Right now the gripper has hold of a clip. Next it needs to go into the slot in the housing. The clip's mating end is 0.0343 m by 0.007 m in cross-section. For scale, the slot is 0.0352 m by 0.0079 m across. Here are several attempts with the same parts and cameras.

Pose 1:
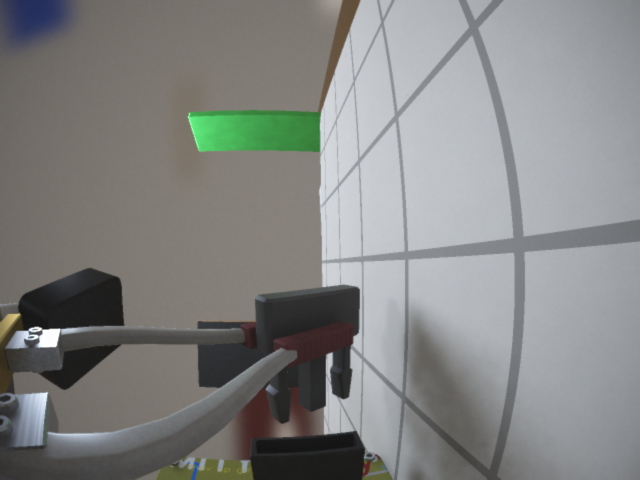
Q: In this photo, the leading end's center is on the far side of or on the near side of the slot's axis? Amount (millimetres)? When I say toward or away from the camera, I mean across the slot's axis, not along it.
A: Far side, 10.4 mm
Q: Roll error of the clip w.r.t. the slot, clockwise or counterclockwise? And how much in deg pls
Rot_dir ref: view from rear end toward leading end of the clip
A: Counterclockwise, 29.6 deg
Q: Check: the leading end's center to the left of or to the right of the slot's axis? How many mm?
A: Right, 2.3 mm
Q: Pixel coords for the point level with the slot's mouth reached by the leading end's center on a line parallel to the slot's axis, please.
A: [312, 428]
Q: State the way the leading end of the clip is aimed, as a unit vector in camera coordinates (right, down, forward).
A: [0.00, 1.00, 0.00]

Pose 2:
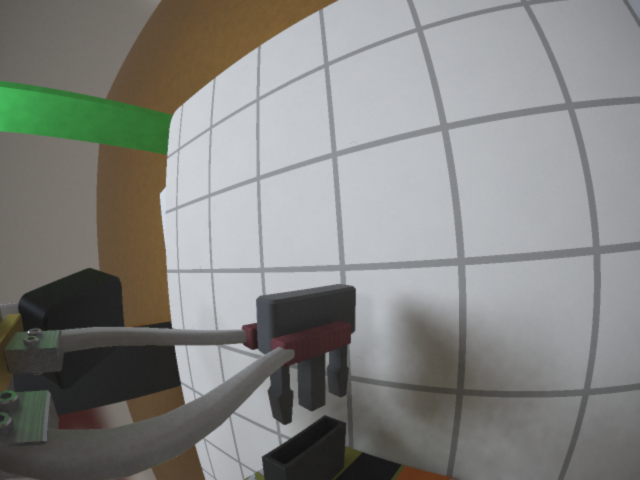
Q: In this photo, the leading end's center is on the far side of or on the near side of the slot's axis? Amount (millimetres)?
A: Near side, 1.3 mm
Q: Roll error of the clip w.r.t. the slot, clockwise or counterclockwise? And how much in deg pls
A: Clockwise, 9.3 deg
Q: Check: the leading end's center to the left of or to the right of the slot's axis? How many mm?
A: Right, 1.8 mm
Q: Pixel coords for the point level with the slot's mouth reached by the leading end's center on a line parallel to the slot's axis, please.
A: [312, 440]
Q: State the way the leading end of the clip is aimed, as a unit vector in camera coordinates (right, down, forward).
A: [0.00, 1.00, 0.00]

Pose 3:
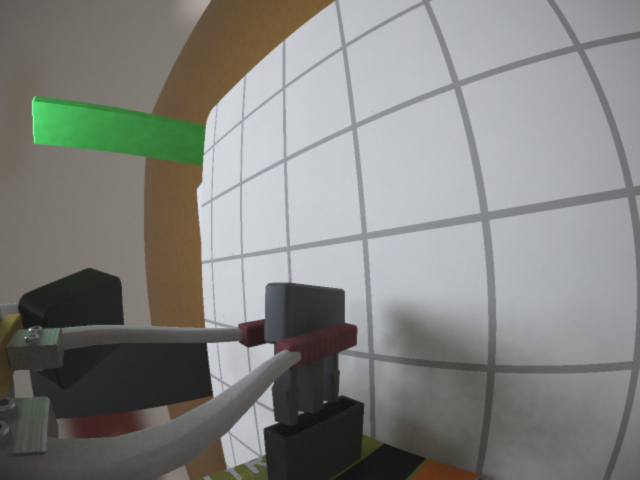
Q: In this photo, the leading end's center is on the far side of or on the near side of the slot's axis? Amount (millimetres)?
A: Near side, 1.7 mm
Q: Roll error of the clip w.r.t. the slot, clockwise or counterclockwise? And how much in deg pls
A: Counterclockwise, 15.6 deg
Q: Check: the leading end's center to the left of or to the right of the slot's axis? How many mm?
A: Left, 2.8 mm
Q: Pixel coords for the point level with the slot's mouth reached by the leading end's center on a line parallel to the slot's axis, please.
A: [309, 418]
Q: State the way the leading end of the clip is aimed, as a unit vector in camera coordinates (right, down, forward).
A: [0.00, 0.98, -0.22]

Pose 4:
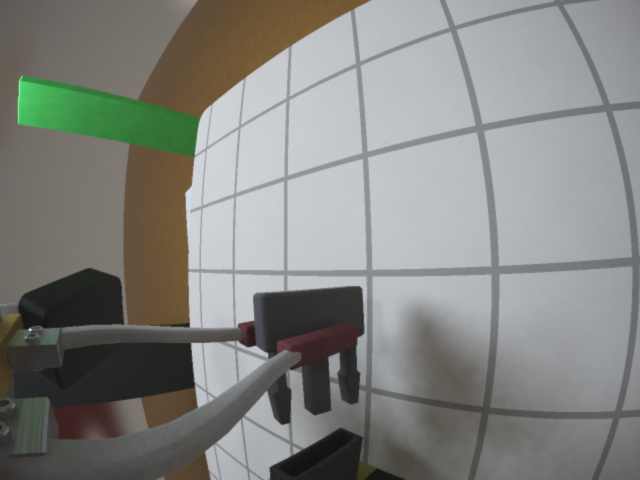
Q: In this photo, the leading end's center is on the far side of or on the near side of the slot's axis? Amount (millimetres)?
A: Far side, 2.4 mm
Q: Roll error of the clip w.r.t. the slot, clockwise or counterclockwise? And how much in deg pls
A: Clockwise, 18.7 deg
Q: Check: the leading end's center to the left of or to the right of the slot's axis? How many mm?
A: Left, 1.9 mm
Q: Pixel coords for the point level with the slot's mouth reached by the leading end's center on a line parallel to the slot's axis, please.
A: [315, 447]
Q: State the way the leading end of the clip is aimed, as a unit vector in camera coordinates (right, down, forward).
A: [0.05, 0.99, -0.12]

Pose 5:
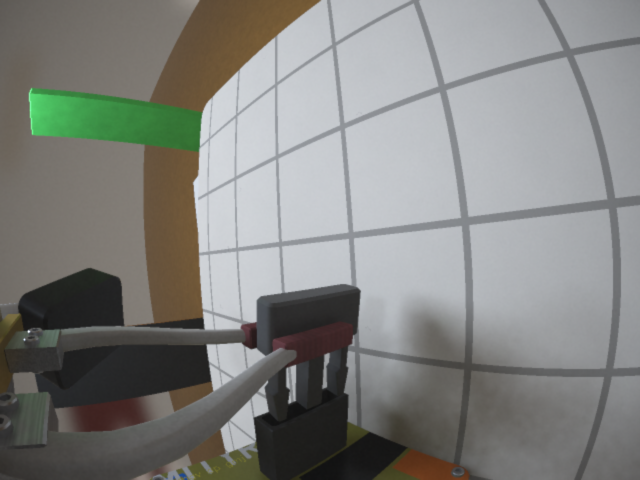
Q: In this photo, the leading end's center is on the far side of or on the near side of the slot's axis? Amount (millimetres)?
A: Near side, 2.3 mm
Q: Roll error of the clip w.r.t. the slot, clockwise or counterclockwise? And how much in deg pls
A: Clockwise, 3.9 deg
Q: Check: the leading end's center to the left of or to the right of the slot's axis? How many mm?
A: Right, 1.6 mm
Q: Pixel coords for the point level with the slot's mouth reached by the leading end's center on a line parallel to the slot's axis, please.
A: [308, 409]
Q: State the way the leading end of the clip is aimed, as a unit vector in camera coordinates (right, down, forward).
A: [-0.05, 1.00, 0.08]

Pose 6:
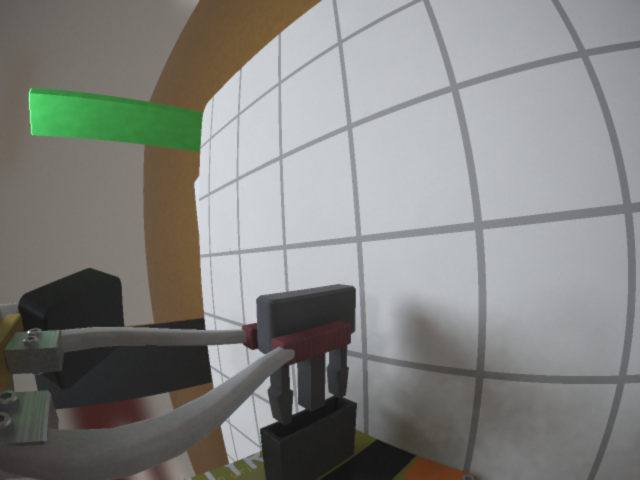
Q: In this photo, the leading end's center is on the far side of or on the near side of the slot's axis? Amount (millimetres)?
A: 0.0 mm
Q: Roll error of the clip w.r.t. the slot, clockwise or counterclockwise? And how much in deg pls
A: 0.0 deg
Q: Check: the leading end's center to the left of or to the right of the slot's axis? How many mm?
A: 0.0 mm
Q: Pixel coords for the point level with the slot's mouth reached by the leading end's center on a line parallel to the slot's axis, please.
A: [311, 415]
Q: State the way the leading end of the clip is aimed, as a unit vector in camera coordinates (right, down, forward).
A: [0.00, 1.00, 0.00]

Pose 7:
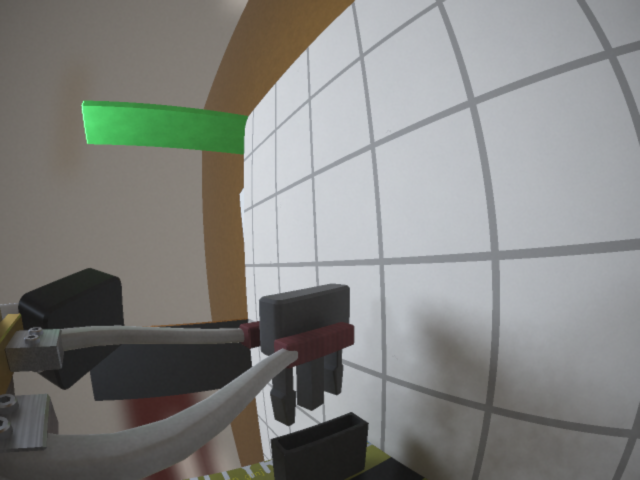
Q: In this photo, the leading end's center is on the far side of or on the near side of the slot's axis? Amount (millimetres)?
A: Near side, 2.2 mm
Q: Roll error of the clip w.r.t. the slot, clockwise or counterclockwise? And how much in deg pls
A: Counterclockwise, 19.6 deg
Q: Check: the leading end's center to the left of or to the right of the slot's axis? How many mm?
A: Left, 4.1 mm
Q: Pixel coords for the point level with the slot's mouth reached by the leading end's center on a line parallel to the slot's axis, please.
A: [310, 434]
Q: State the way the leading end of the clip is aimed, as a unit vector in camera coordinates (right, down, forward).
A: [0.00, 1.00, 0.00]

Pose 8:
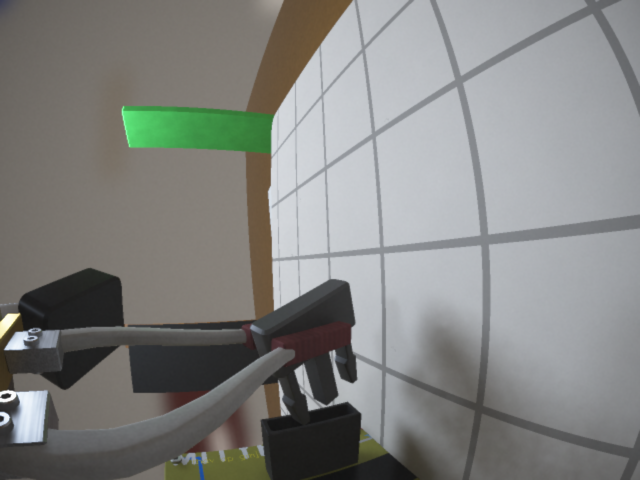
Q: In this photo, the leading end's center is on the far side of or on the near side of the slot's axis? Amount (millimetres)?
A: Far side, 1.5 mm
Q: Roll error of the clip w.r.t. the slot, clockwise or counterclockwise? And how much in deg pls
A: Counterclockwise, 20.5 deg
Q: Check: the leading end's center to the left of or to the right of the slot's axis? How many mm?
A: Right, 5.7 mm
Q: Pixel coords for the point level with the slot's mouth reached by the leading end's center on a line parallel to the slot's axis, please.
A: [326, 415]
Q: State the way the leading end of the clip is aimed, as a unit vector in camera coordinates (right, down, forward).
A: [0.18, 0.95, 0.24]
